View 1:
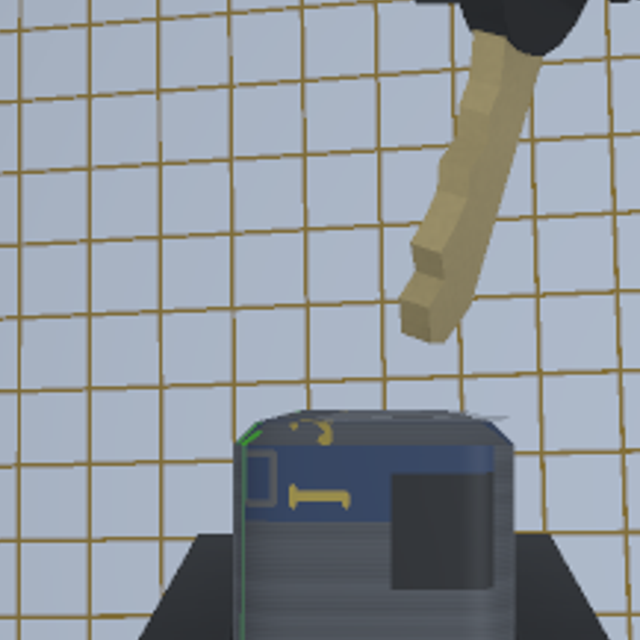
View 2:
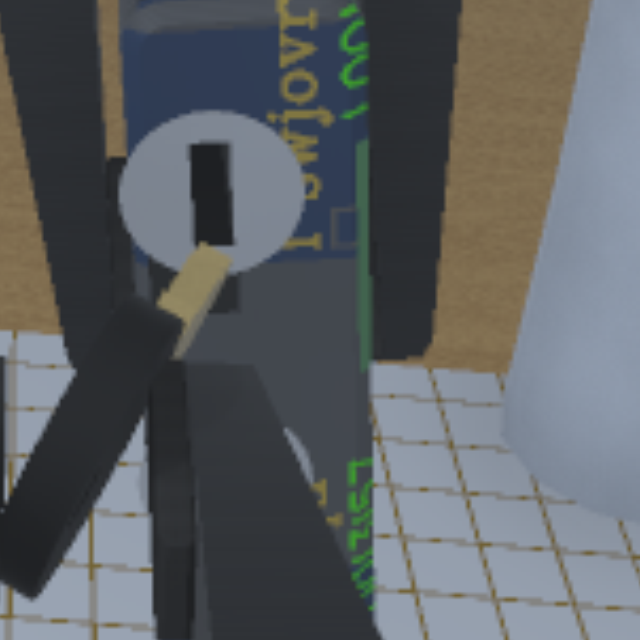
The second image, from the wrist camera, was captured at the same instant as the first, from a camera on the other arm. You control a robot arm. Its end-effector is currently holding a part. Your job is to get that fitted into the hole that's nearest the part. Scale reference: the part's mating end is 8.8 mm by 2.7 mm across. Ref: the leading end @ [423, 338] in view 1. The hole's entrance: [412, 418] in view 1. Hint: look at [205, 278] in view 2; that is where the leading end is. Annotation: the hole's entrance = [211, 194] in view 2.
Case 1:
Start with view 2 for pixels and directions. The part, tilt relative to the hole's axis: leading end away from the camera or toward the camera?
Away
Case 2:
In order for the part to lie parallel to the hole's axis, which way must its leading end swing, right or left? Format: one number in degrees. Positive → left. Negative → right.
15
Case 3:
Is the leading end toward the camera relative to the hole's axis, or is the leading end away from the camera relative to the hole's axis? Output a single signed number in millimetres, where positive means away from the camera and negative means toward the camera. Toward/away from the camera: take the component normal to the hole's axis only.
4
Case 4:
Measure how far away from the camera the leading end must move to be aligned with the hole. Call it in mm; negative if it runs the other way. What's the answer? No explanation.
-4
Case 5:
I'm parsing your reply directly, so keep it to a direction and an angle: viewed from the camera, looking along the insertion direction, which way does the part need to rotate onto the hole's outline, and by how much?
counterclockwise 27°
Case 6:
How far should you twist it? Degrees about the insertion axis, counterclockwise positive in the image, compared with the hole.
+27
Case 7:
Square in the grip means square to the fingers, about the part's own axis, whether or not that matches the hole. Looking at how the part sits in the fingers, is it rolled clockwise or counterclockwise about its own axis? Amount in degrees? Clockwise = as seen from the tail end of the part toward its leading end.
Clockwise, 24°
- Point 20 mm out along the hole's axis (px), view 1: [412, 160]
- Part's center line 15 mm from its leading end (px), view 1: [475, 156]
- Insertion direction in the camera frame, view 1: [0.00, 1.00, -0.03]
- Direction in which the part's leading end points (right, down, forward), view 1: [-0.27, 0.95, 0.17]
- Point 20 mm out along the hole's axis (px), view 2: [226, 326]
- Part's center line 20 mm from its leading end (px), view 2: [139, 369]
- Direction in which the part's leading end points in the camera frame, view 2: [0.29, -0.20, 0.94]
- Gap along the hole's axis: 6 mm
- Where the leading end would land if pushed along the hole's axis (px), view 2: [202, 238]
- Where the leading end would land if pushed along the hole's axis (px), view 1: [423, 417]
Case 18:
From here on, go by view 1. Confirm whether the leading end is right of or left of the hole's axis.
Right
